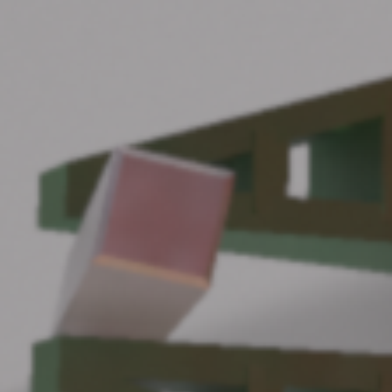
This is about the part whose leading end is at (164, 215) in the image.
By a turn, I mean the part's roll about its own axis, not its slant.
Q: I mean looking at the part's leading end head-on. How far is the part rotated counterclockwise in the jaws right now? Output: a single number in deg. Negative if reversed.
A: -10
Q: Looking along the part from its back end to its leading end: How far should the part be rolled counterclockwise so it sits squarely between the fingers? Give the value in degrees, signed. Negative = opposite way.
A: -10
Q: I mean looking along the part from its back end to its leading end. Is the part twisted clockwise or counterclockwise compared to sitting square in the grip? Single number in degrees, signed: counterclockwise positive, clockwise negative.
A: 10
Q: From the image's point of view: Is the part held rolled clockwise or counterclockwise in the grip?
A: clockwise
